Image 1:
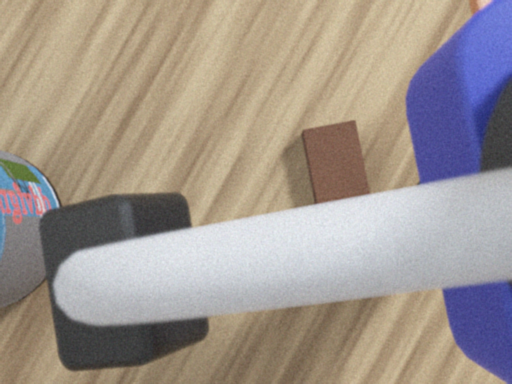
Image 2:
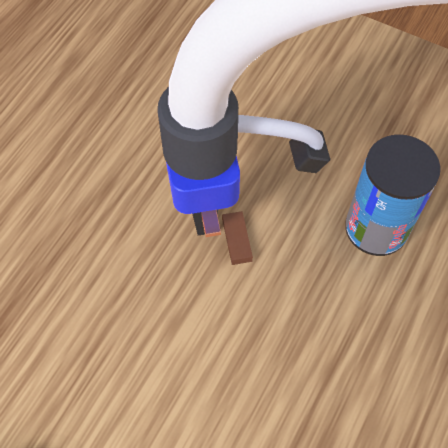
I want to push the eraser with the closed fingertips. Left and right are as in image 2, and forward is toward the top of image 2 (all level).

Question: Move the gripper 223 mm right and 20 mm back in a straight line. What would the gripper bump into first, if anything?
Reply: The eraser
